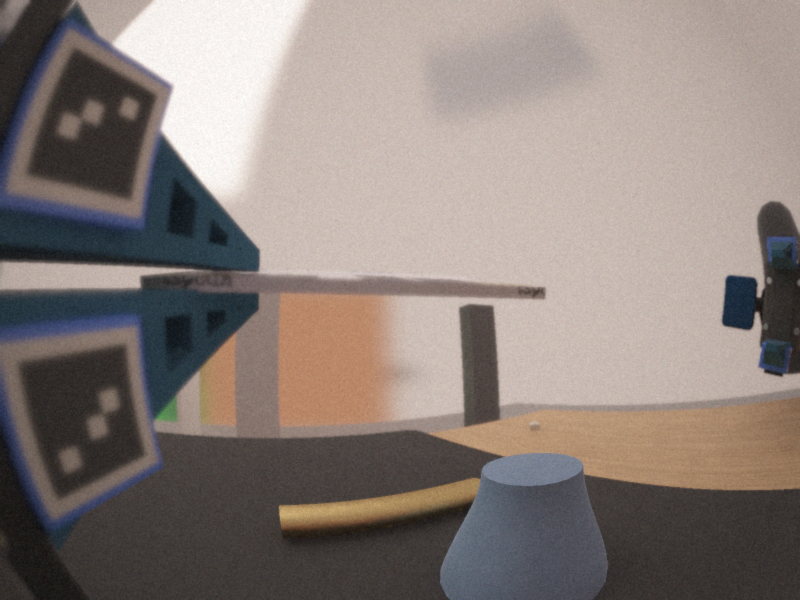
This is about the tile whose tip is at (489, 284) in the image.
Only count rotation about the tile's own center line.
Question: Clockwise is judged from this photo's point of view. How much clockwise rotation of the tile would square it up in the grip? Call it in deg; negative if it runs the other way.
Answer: -4

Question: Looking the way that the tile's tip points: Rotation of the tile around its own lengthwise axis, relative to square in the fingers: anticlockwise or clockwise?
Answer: Clockwise
